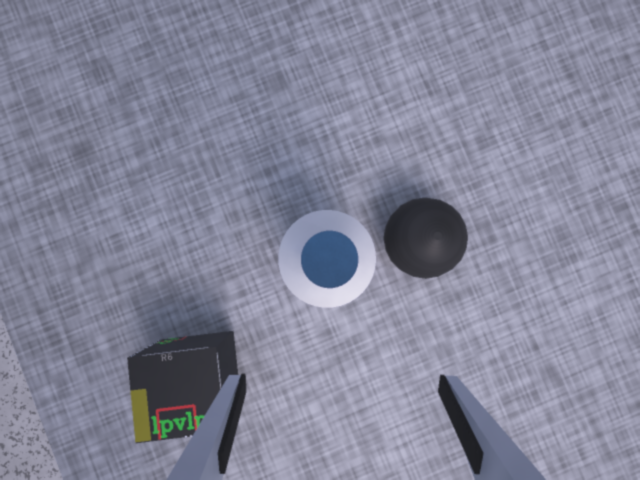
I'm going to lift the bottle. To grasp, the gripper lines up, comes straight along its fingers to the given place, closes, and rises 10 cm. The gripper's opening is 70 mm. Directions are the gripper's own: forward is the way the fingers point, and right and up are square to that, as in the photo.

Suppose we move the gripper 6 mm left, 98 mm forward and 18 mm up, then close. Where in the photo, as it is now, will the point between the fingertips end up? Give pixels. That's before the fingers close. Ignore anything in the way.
[322, 248]

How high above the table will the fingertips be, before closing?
92 mm

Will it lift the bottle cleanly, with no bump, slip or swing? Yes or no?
Yes
